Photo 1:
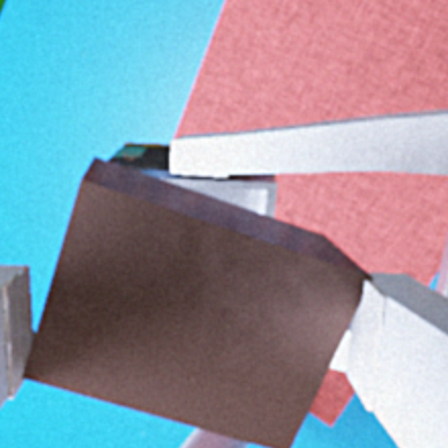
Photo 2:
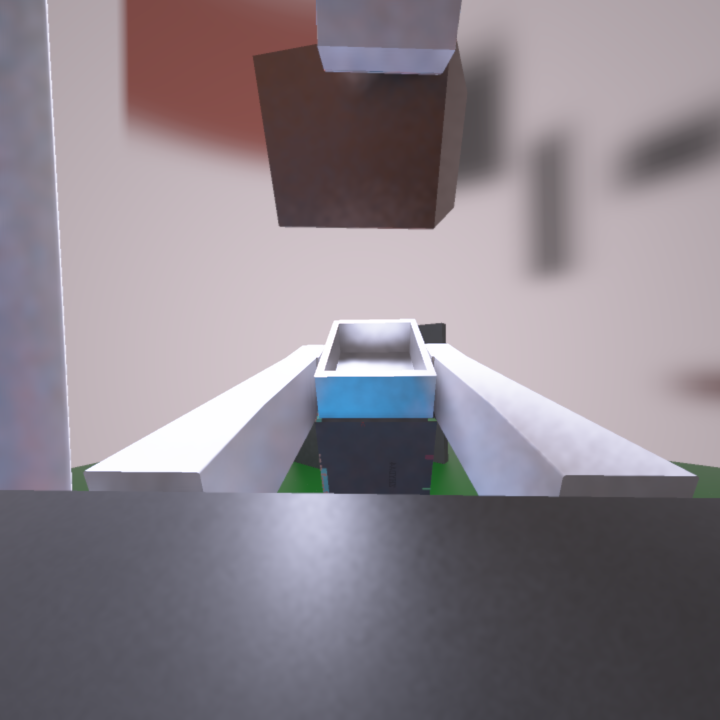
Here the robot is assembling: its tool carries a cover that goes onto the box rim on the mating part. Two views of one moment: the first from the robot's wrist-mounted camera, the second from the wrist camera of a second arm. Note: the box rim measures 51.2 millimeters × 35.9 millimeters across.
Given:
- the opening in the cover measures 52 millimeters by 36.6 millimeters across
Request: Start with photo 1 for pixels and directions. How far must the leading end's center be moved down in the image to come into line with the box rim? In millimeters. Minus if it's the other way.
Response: 2.5

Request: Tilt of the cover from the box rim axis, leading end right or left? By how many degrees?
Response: 5 deg left

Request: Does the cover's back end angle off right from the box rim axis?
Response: Yes

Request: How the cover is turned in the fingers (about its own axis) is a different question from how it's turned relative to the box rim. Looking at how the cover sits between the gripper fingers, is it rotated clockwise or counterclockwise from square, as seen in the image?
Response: Clockwise

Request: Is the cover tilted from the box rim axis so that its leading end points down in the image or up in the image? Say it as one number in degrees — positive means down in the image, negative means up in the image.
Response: 0

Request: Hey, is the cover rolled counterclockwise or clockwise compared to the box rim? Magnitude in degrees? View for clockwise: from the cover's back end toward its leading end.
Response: 17 deg clockwise

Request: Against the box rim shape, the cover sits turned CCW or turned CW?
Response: CW

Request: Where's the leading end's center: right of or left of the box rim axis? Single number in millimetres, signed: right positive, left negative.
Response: 0.2
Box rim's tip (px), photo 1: [185, 240]
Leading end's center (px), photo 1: [182, 275]
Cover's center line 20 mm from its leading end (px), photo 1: [189, 306]
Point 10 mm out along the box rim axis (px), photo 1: [184, 249]
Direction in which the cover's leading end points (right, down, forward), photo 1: [-0.03, -0.35, 0.94]
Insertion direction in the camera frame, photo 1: [0.05, -0.35, 0.93]
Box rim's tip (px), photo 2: [374, 342]
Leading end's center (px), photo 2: [381, 216]
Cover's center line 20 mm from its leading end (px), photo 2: [382, 136]
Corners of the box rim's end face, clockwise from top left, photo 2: [334, 320], [414, 319], [436, 375], [314, 376]
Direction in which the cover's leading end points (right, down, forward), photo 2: [0.03, 0.86, 0.51]
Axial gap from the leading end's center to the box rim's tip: 42.1 mm
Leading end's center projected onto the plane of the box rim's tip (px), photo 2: [381, 342]
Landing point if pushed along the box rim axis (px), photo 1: [186, 232]
